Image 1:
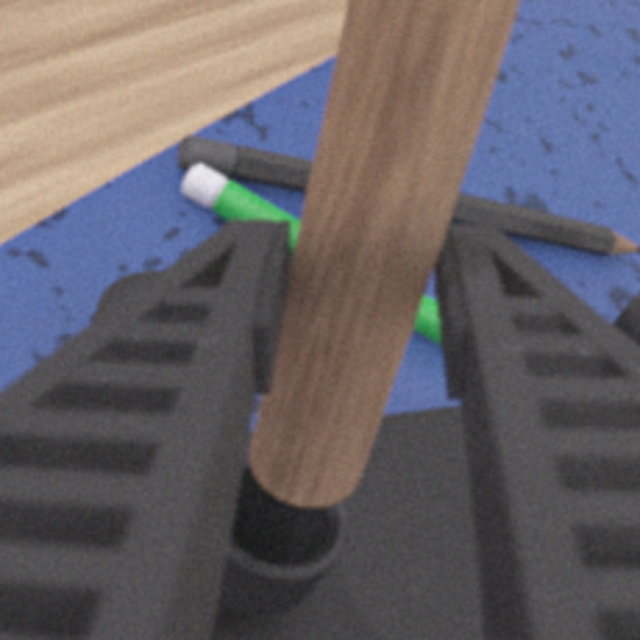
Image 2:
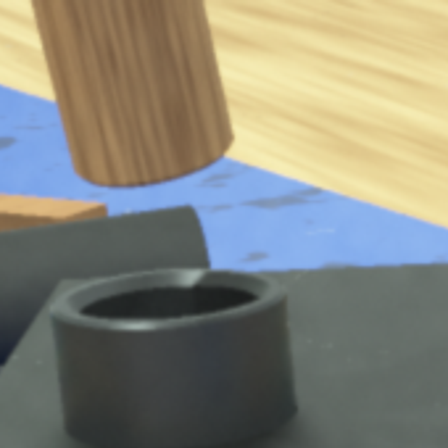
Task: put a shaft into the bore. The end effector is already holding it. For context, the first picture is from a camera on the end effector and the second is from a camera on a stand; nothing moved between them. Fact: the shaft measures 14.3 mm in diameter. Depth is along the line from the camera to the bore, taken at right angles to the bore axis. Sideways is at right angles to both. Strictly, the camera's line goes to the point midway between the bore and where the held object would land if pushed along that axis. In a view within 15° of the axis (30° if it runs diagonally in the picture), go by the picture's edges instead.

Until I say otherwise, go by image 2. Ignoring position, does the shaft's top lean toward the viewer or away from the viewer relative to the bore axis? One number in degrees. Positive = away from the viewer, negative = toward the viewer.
-7.9
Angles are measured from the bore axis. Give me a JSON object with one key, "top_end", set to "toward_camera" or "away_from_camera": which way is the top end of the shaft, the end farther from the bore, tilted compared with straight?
{"top_end": "toward_camera"}
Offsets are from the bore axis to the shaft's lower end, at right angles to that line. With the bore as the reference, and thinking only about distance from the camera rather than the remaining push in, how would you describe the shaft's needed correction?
Further from the camera
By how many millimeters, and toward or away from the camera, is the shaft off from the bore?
0.8 mm toward the camera.
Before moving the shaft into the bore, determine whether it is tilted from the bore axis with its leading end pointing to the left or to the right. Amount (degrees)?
7.2 degrees right
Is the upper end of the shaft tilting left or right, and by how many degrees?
Left, 7.2 degrees
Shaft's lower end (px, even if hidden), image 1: (305, 463)
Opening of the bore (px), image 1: (277, 509)
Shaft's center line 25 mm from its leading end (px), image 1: (344, 324)
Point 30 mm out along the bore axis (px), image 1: (364, 375)
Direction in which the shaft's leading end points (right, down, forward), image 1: [-0.13, 0.69, 0.71]
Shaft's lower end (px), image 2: (155, 159)
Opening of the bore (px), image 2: (168, 295)
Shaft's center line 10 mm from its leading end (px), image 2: (128, 48)
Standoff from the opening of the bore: 12.2 mm
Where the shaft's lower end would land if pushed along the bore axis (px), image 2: (170, 296)
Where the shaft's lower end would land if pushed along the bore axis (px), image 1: (273, 511)
